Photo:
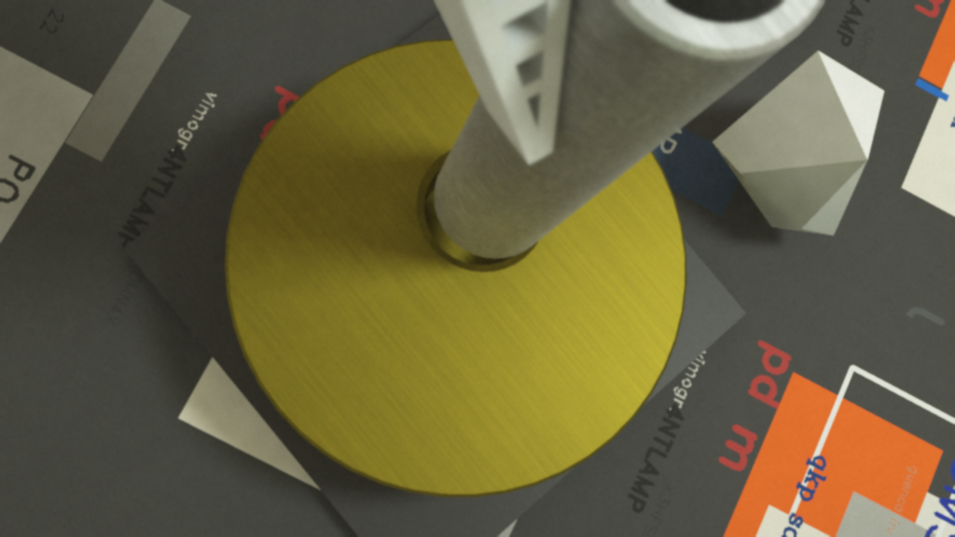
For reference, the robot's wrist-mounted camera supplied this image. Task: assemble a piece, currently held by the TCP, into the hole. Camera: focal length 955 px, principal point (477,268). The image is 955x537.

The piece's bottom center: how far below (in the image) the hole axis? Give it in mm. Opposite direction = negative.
1.2
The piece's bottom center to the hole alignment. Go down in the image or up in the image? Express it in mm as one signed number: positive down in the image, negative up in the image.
-1.2
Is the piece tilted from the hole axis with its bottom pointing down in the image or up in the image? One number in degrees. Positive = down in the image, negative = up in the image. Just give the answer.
0.1
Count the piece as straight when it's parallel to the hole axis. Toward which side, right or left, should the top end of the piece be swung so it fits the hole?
left
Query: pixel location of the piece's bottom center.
(493,199)
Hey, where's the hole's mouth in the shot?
(482,206)
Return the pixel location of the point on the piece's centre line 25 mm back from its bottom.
(517,170)
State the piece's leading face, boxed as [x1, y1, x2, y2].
[434, 140, 552, 258]
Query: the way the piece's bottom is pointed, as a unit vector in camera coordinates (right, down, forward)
[-0.17, 0.16, 0.97]
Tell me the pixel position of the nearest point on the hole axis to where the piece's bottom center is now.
(490,193)
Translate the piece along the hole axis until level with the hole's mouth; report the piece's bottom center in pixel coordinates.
(485,211)
